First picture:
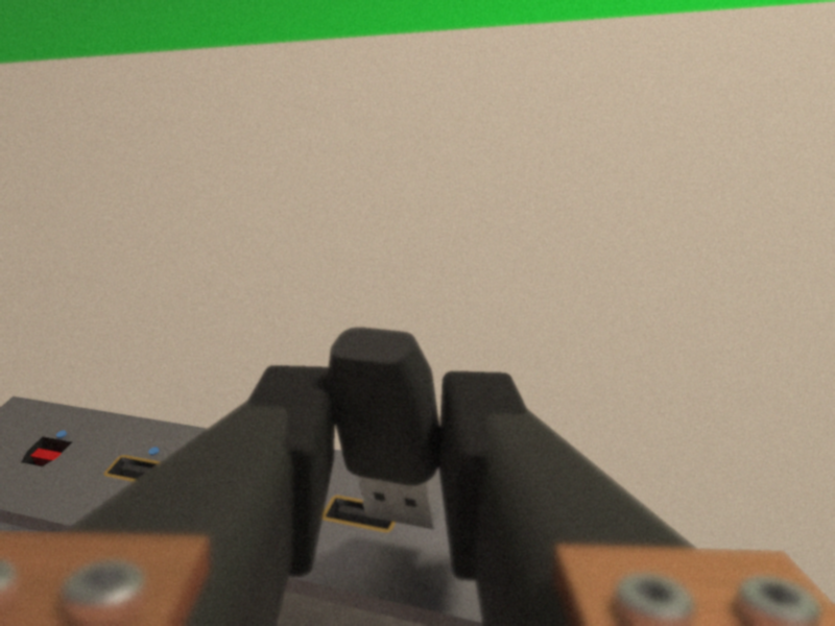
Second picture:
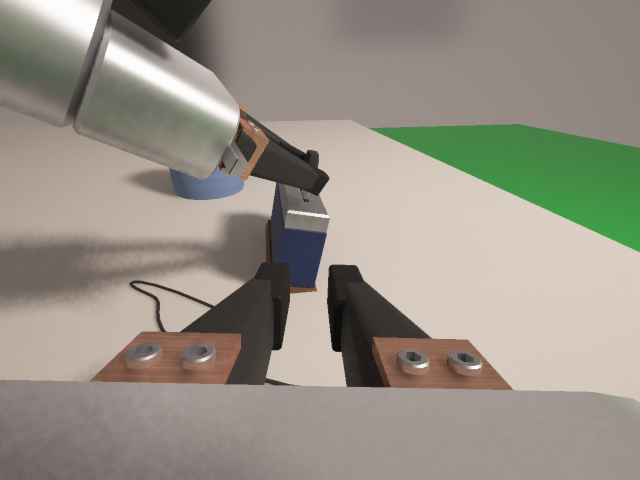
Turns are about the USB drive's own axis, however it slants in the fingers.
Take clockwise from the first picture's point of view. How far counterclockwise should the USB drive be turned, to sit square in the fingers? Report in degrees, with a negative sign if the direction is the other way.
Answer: 20
